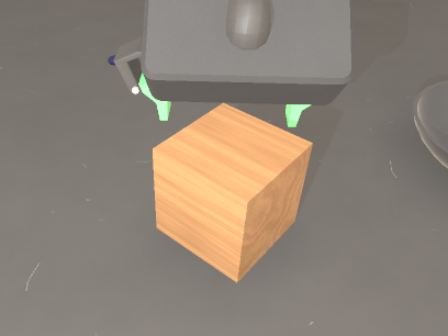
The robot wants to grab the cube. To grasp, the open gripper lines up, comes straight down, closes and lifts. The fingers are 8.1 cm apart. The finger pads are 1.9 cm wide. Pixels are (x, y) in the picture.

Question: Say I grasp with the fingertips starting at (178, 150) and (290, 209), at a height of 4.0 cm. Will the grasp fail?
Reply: No
